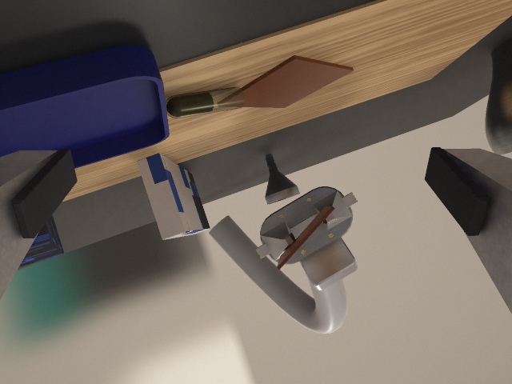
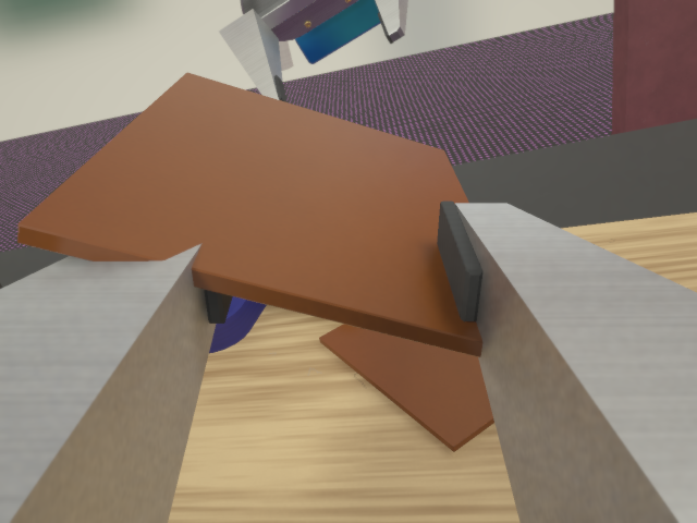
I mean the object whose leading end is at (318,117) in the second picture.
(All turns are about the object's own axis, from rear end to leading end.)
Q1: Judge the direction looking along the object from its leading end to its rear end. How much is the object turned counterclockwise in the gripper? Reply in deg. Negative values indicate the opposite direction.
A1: 17
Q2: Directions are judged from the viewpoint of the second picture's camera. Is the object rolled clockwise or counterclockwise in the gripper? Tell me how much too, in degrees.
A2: 17° clockwise
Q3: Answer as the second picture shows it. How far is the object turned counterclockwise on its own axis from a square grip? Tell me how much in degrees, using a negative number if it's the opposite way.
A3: -17
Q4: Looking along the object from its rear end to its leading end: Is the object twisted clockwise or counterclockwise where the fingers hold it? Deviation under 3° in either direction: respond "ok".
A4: Clockwise
